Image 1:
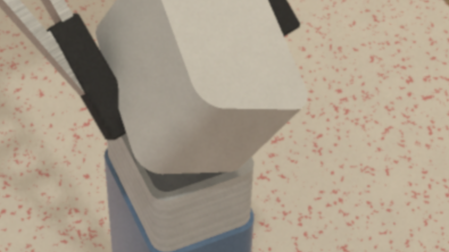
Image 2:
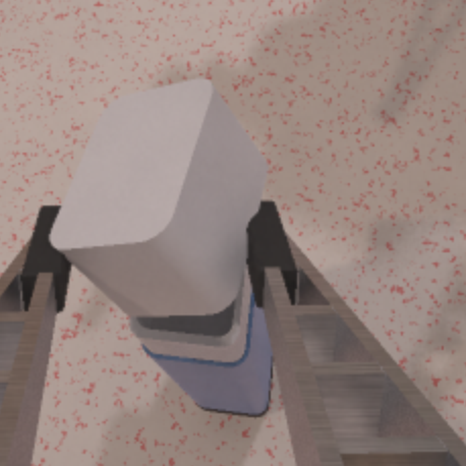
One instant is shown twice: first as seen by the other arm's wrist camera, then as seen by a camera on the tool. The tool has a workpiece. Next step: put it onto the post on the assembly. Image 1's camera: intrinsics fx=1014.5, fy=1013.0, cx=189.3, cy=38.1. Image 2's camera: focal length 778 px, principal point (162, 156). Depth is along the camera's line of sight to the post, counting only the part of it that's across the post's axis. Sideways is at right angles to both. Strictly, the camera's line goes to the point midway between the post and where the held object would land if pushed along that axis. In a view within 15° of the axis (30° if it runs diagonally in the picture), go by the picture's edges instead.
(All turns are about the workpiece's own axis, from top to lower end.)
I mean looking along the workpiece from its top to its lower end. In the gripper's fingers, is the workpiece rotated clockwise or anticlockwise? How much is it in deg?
19.6° clockwise
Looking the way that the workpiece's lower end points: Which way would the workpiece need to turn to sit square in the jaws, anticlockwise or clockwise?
Anticlockwise
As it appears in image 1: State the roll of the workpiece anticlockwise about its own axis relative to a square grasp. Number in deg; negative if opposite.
-19.6
